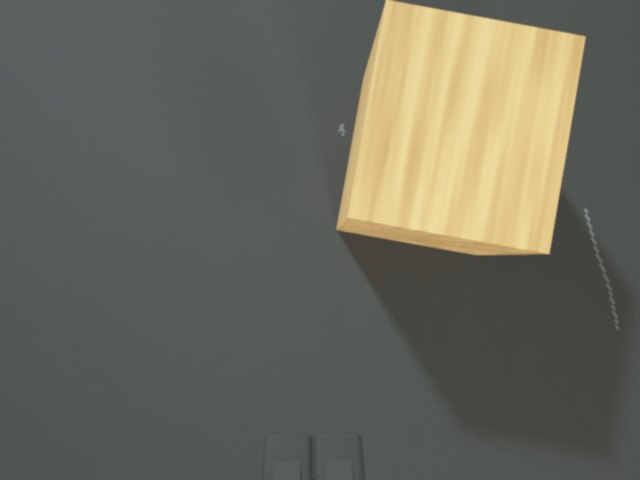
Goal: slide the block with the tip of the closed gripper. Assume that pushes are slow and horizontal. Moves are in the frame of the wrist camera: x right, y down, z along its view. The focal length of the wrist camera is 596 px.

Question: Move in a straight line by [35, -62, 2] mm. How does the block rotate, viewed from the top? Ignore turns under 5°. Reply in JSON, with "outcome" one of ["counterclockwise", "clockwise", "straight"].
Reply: {"outcome": "counterclockwise"}
